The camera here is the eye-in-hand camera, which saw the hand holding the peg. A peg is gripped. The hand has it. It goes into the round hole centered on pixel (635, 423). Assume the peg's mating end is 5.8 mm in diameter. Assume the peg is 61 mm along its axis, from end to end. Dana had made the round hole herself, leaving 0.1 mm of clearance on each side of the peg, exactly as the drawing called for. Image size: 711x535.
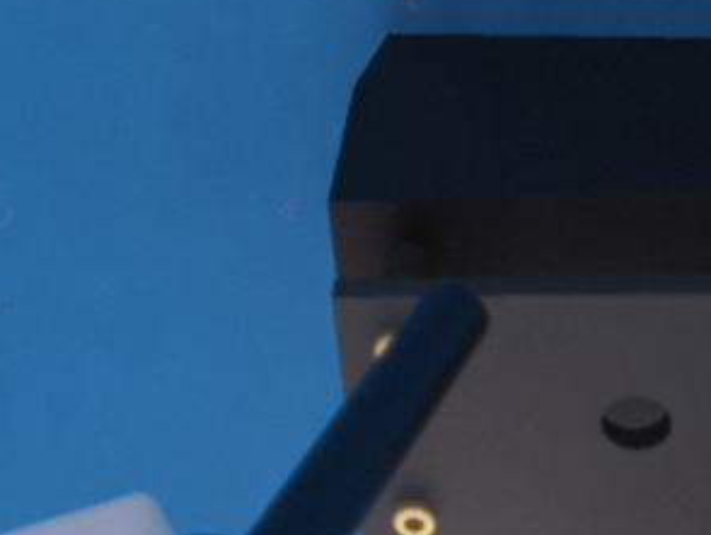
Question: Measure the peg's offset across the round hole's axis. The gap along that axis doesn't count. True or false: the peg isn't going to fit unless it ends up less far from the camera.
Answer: False
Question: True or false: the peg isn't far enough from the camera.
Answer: True
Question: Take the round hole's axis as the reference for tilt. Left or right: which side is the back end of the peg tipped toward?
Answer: Left
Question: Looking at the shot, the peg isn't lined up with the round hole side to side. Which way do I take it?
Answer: Right
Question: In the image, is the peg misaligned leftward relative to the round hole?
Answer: Yes
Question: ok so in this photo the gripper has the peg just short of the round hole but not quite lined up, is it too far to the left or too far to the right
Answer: too far to the left
